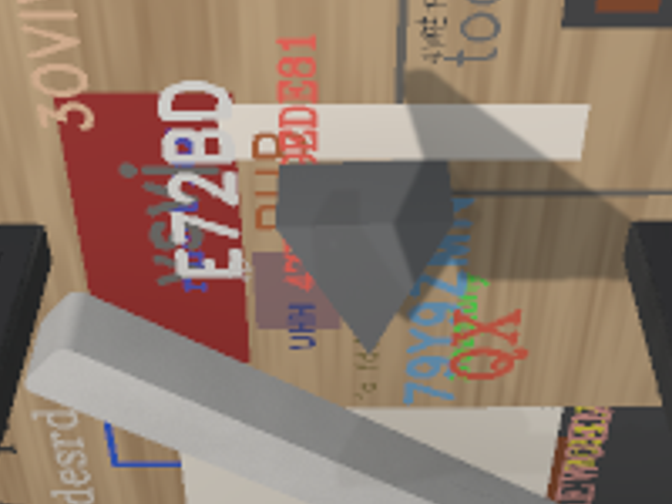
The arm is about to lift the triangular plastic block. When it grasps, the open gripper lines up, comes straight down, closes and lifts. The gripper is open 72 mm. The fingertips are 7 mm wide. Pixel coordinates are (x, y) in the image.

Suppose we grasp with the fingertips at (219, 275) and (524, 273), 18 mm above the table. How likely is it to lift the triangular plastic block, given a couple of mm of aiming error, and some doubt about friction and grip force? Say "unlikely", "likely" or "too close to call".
too close to call
